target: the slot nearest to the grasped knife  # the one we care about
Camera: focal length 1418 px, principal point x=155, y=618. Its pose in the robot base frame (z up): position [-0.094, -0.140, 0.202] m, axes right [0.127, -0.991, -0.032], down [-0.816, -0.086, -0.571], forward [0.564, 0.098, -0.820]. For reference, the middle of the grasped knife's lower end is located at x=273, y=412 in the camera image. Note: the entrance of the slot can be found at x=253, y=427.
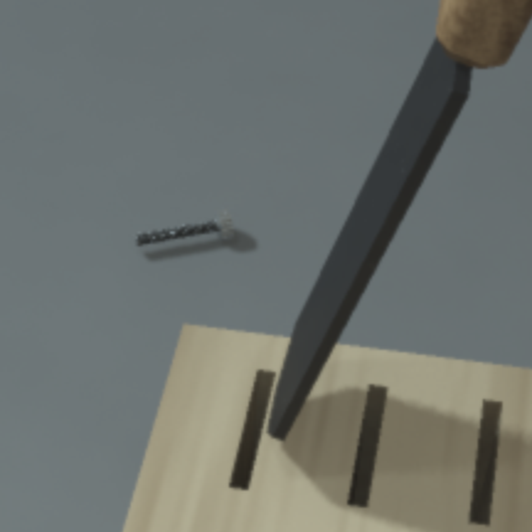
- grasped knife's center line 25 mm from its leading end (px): x=327, y=307
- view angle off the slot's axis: 42°
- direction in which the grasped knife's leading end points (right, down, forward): [-0.25, 0.51, 0.82]
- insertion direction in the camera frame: [0.03, 0.57, 0.82]
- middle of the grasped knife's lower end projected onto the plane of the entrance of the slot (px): x=273, y=421

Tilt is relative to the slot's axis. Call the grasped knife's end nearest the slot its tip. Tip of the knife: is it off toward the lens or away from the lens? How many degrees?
Away from the lens, 2°

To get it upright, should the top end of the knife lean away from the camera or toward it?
away

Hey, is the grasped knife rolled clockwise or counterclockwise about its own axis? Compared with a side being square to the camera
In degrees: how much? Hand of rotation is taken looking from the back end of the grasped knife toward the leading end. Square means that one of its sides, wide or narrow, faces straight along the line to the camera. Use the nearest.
11° counterclockwise

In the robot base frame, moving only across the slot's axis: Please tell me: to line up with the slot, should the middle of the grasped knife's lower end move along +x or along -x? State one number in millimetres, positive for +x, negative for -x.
-2

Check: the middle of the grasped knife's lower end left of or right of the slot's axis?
right

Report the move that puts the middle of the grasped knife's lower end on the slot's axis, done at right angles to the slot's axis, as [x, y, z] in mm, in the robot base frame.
[-1.8, 3.2, 0.0]

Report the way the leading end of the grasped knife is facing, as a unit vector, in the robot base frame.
[0.01, 0.29, -0.96]

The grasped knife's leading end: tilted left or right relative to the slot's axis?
left

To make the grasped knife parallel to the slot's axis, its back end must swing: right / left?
left

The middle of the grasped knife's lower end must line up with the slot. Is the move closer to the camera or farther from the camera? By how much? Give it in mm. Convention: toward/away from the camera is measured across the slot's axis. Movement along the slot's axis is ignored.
2 mm closer

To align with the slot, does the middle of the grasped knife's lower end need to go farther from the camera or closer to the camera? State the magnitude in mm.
2 mm closer

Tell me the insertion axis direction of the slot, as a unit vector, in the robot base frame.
[0.00, 0.00, -1.00]
